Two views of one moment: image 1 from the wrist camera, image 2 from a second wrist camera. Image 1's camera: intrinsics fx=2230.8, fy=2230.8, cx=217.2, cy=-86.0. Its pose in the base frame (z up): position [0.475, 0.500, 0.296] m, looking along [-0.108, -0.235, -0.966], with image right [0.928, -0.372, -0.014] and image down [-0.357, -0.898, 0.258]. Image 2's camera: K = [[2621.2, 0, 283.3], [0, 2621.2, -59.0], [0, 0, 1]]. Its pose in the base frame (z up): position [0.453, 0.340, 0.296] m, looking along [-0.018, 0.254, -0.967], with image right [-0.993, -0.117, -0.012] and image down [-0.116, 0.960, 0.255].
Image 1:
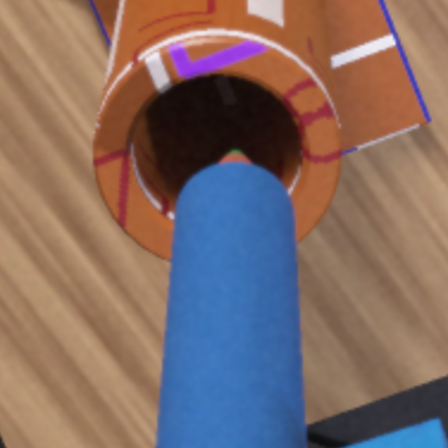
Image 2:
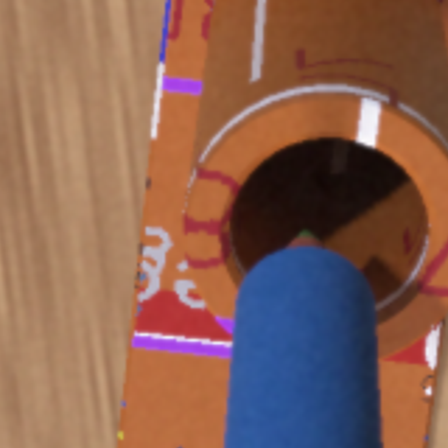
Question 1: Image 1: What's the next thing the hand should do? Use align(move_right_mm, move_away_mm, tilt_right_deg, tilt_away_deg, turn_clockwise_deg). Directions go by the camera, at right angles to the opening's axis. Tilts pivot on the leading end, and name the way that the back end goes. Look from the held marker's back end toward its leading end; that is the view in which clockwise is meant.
align(-1.9, 0.8, 0, 0, 0)
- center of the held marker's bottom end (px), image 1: [235, 154]
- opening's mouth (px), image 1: [217, 157]
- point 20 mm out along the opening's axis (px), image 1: [214, 234]
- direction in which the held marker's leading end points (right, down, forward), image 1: [0.01, -0.26, 0.97]
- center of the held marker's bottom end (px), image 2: [306, 237]
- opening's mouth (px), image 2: [329, 235]
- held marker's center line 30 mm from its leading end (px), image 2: [304, 380]
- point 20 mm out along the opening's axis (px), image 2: [330, 325]
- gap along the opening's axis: 1.1 mm
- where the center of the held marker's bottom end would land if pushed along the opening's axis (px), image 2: [306, 232]
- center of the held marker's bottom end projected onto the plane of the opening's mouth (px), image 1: [235, 150]
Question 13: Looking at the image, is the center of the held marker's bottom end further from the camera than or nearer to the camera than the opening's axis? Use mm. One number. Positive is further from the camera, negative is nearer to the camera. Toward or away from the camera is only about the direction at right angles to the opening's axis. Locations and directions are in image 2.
-0.3
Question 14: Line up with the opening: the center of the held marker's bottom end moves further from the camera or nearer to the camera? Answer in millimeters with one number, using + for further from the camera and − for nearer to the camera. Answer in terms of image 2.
+0.3
